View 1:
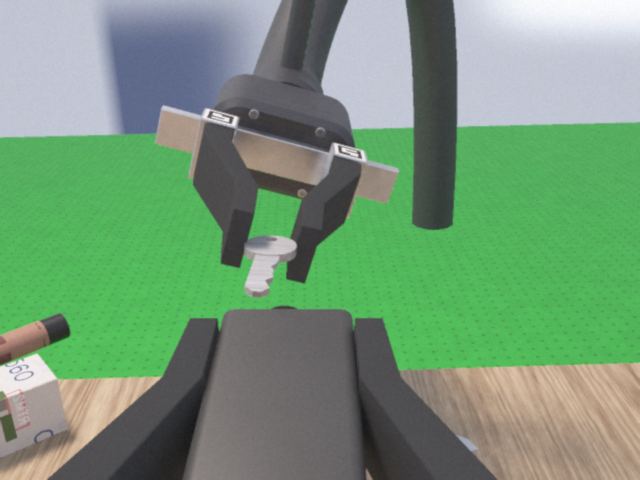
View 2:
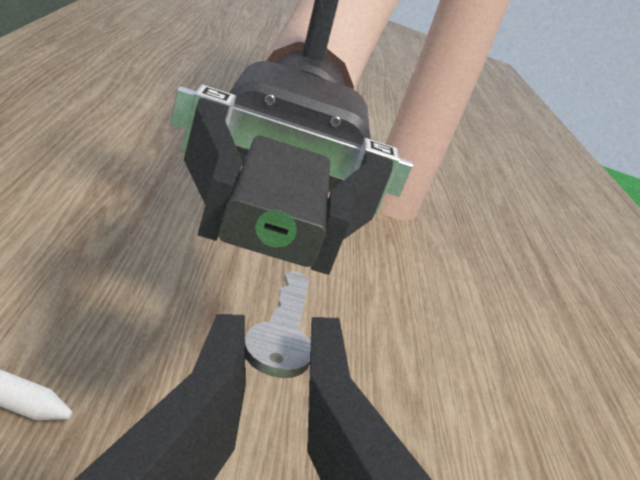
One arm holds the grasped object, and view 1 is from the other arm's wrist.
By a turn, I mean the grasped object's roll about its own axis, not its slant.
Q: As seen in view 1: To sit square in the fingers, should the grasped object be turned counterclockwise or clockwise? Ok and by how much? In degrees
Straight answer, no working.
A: Clockwise, 13.0 degrees
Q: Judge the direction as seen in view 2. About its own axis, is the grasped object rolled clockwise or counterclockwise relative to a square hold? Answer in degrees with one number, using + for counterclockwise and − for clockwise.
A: -13.0
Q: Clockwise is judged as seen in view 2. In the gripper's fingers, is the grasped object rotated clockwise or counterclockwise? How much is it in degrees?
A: Clockwise, 13.0 degrees
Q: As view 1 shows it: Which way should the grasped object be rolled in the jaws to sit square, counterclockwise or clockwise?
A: Clockwise
